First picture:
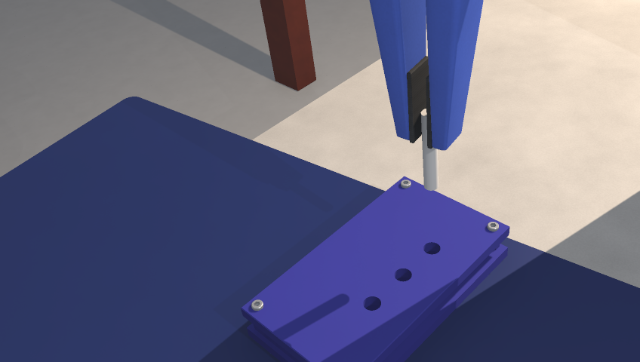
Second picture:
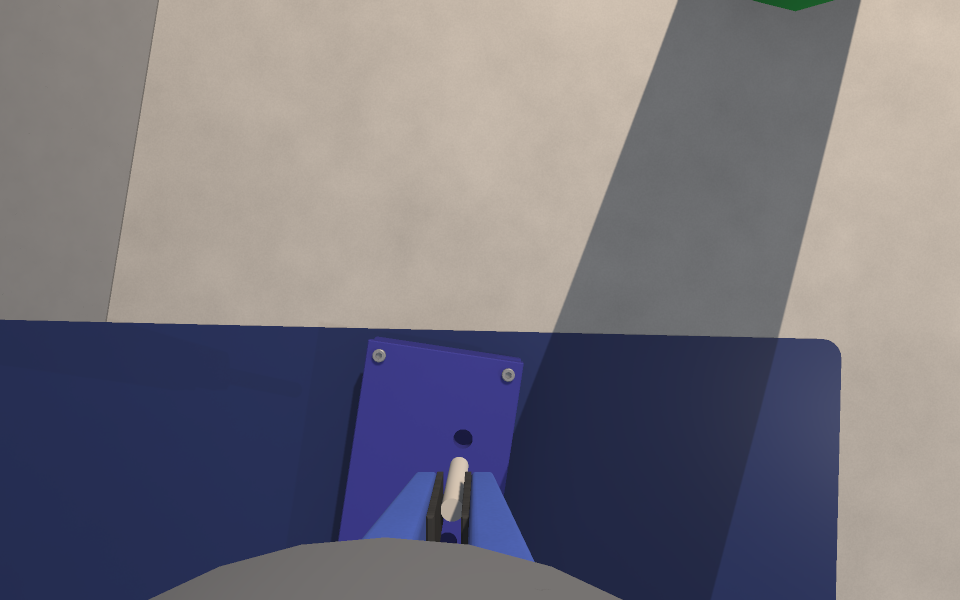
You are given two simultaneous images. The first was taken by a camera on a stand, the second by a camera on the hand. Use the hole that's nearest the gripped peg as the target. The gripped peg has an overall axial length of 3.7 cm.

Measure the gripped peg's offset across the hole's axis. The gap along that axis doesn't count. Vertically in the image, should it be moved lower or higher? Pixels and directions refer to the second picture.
Lower
